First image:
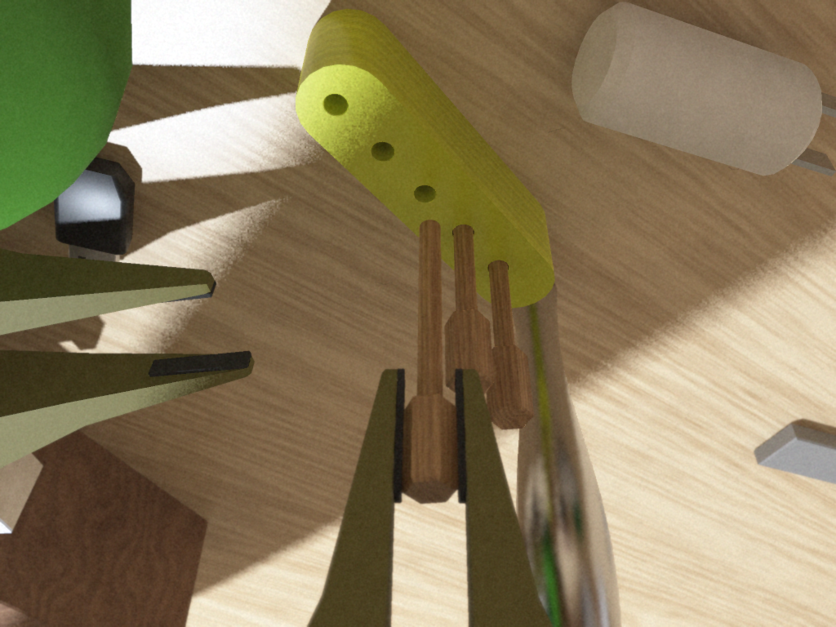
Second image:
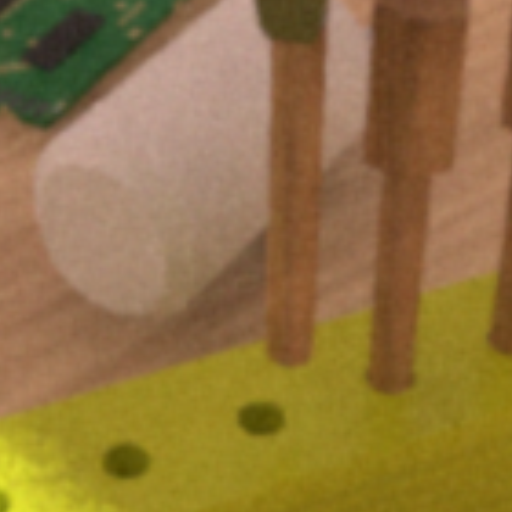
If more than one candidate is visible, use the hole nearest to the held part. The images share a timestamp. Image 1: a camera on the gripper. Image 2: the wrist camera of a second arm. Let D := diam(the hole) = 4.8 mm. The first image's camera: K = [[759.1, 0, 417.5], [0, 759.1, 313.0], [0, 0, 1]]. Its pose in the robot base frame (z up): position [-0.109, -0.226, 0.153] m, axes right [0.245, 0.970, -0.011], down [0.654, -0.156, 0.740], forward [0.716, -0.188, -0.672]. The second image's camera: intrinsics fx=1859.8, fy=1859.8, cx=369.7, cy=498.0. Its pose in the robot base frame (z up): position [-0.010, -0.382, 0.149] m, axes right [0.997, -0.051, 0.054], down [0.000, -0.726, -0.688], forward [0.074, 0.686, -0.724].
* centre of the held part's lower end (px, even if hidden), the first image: (430, 226)
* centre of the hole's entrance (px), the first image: (424, 194)
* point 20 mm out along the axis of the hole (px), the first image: (424, 257)
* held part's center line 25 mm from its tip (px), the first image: (429, 313)
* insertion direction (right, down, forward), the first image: [0.01, -0.74, 0.67]
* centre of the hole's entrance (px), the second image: (261, 417)
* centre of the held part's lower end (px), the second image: (289, 354)
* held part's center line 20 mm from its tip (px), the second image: (294, 183)
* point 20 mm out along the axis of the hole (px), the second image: (264, 257)
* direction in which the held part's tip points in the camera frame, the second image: [-0.05, 0.69, 0.72]
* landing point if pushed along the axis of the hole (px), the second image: (287, 413)
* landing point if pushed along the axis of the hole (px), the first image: (430, 202)
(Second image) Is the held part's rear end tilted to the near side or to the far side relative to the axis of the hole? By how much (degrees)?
0 deg
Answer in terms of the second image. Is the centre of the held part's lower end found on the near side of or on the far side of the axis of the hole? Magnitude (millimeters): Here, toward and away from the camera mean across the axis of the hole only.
0.6 mm to the far side
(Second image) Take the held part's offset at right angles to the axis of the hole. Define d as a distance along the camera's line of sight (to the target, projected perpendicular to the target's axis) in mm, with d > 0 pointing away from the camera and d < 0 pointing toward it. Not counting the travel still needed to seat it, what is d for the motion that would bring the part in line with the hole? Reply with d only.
-0.6
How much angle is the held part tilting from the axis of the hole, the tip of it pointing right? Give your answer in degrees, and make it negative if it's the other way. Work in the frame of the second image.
0
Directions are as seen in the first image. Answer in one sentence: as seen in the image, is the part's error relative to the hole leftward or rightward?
Its error is rightward.
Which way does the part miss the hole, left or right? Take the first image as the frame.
right
